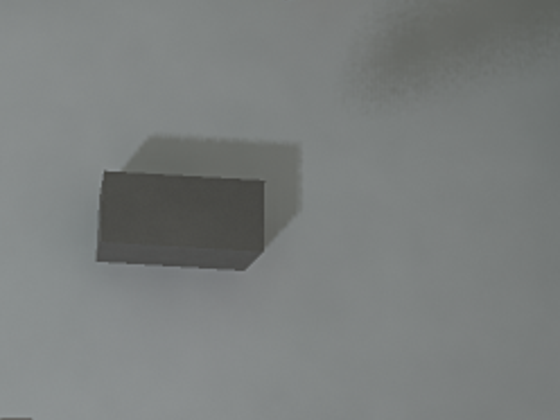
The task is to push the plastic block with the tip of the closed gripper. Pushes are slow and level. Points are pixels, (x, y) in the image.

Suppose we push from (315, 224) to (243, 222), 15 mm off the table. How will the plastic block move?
It slides along with almost no turn.
